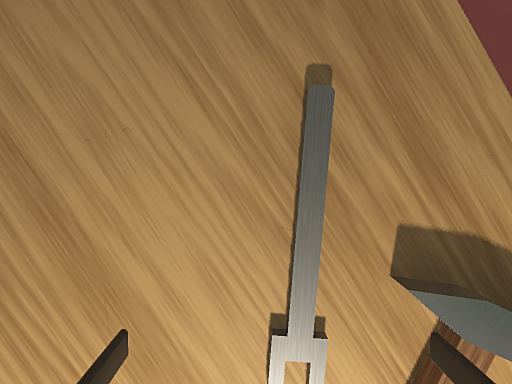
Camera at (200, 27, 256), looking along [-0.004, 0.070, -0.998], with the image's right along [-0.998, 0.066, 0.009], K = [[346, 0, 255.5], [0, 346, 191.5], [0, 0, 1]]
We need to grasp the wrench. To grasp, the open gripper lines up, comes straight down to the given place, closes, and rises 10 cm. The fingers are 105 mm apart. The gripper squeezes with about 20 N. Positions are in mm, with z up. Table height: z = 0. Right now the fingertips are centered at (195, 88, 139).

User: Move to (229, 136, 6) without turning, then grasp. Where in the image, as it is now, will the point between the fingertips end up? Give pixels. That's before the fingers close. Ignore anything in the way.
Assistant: (224, 317)

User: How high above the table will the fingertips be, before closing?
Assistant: 6 mm

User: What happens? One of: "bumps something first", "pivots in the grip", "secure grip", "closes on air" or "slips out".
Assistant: bumps something first

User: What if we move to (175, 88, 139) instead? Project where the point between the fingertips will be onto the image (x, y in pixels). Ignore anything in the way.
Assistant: (336, 339)

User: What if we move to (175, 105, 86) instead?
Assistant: (313, 319)

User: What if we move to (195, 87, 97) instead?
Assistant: (272, 296)

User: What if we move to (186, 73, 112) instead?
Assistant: (294, 275)

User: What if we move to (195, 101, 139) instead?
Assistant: (281, 378)

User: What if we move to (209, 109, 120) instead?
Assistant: (245, 372)
